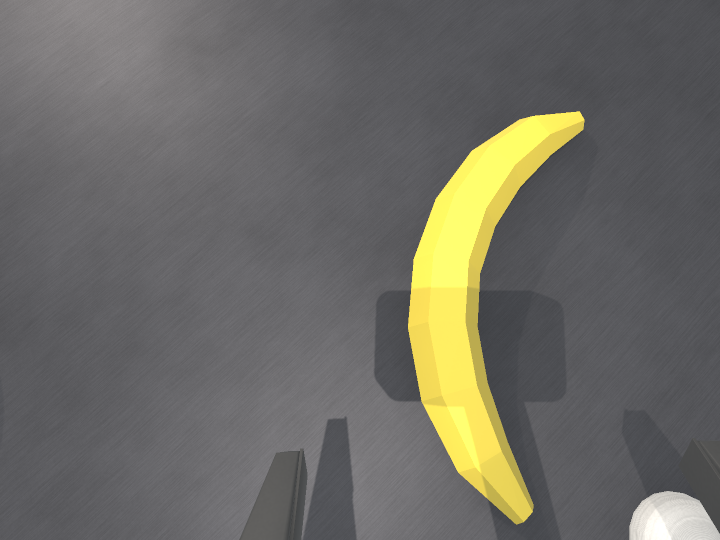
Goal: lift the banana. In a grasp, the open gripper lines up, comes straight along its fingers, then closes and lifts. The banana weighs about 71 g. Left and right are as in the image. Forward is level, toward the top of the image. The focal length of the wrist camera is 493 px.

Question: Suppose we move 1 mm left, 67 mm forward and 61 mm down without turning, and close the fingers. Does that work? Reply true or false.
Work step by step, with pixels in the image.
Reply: Open fingertips: (329, 276) and (563, 268)
Their height above the table: 11 mm
Way in: clear.
The fingers overlap it by 26 mm from their tips.
Width at the pads: 29 mm
Once gripped, the pads press on it about 20° from head-on.
Weight: about 71 g
Center of mass: (473, 272)
The pads can hold that.
Answer: true
